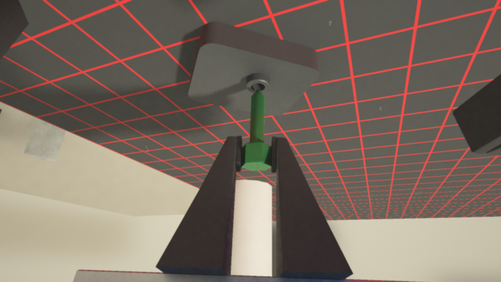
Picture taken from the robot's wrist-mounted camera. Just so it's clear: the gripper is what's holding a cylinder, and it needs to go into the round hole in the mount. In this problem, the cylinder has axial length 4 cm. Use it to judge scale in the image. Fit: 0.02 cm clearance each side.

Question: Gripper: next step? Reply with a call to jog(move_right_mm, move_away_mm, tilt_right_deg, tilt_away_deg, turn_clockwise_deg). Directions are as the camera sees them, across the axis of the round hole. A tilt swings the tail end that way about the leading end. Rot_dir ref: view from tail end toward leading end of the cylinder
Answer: jog(-0.1, 0.0, 0, 0, 0)

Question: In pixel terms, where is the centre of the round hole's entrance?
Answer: (258, 87)

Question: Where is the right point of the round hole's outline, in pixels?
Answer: (265, 87)

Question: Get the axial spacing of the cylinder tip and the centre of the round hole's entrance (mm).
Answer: 2

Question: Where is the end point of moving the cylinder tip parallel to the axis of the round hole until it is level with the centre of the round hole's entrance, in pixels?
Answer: (258, 87)

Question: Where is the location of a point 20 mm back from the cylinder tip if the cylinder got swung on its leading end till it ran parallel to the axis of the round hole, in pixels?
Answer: (257, 126)

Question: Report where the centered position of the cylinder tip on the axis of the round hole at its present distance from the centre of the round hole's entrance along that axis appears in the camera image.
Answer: (257, 90)

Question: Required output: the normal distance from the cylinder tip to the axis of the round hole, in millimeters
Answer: 0
